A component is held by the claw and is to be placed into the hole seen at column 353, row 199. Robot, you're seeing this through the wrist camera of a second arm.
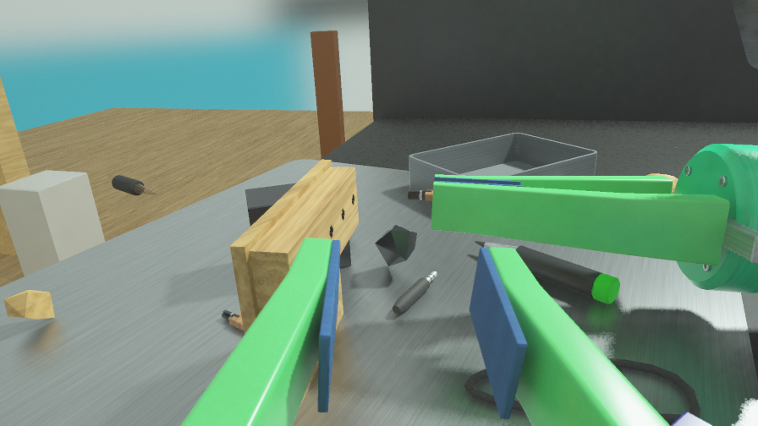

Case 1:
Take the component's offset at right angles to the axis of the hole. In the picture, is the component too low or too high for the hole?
It's too high in the picture.

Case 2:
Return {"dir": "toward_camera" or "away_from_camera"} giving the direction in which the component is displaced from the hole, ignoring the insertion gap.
{"dir": "away_from_camera"}

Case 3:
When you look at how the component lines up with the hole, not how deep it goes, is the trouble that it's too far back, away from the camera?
Yes
